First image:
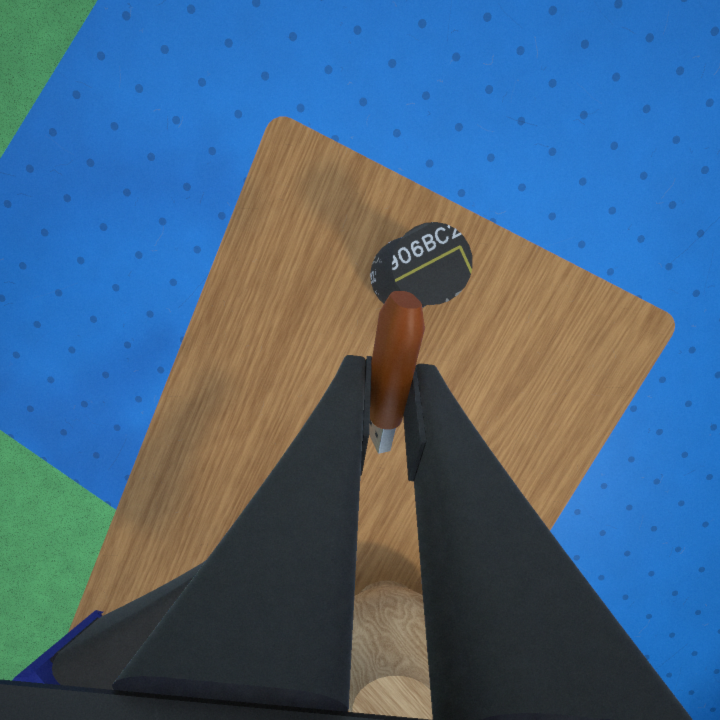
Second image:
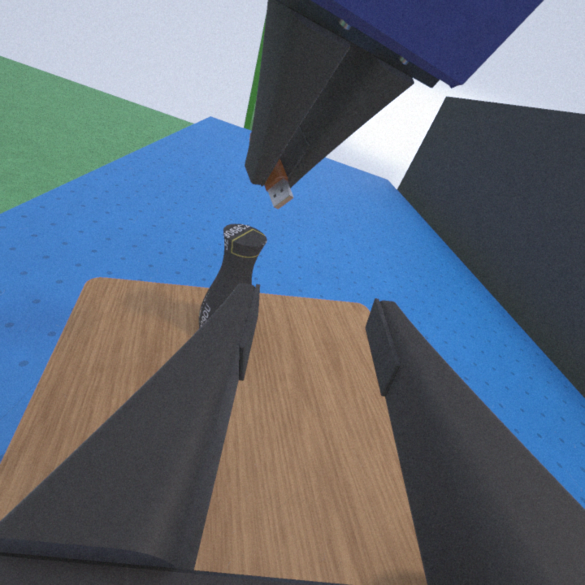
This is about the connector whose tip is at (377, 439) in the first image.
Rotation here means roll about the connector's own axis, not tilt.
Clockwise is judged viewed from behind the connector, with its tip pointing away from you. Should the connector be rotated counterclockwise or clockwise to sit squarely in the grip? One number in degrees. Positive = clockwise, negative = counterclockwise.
+23
